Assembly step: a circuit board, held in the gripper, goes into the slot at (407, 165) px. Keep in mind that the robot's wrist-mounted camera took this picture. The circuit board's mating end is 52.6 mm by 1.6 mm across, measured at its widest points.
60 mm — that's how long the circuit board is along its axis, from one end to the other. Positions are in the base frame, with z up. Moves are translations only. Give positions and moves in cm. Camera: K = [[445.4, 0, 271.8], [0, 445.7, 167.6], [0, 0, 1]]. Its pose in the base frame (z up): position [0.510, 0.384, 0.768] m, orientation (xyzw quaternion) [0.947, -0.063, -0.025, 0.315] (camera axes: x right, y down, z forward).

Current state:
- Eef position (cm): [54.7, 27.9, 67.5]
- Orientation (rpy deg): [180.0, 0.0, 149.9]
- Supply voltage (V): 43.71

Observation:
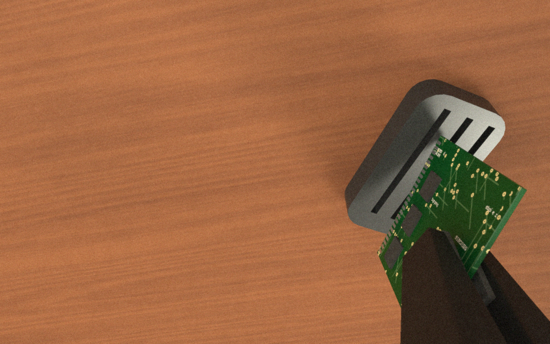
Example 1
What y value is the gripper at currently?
27.9 cm

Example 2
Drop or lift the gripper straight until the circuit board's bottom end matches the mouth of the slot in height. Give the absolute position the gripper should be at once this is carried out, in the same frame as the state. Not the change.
[54.7, 27.9, 66.7]
